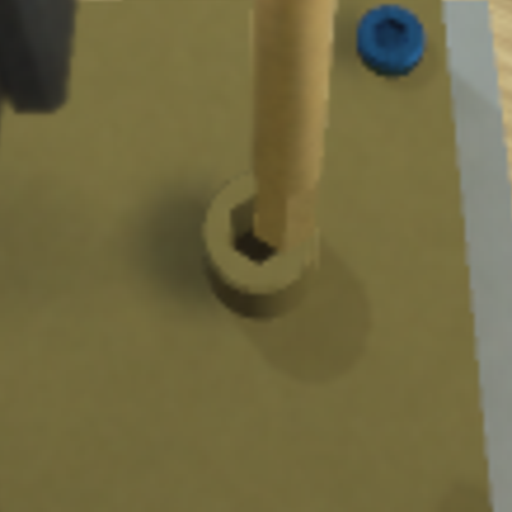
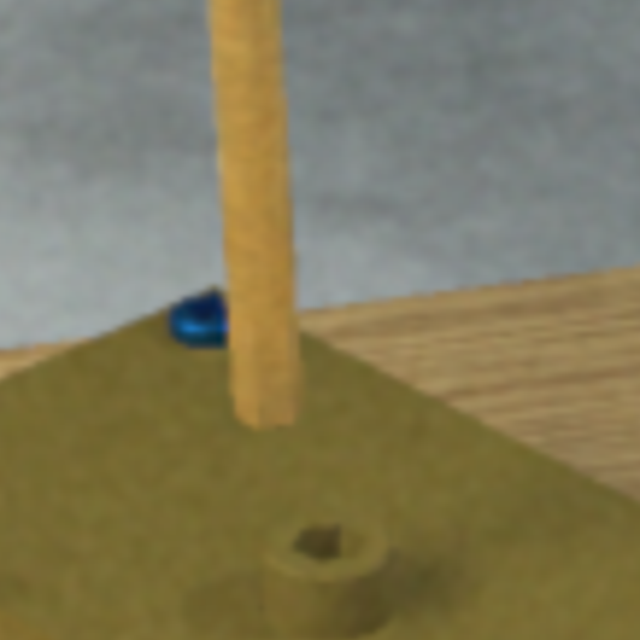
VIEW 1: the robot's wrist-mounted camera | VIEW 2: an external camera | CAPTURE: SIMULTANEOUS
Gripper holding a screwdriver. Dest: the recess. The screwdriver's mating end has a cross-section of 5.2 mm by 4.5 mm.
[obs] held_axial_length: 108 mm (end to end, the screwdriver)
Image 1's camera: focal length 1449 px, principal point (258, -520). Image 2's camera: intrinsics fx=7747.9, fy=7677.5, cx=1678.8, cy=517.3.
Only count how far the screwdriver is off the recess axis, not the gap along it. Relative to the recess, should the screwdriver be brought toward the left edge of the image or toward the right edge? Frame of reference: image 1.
It should be brought toward the left edge.
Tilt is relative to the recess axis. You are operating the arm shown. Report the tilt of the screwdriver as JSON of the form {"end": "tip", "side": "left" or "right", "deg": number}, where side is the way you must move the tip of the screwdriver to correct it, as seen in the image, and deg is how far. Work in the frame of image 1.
{"end": "tip", "side": "right", "deg": 3}
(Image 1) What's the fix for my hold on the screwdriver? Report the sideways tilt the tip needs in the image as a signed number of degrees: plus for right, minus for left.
3°
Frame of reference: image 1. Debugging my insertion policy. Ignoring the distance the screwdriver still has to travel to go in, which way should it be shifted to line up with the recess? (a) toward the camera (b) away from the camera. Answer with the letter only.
b
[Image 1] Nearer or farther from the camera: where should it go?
farther
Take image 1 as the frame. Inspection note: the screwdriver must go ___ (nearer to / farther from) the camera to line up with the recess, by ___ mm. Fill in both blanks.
Farther from, 3.9 mm
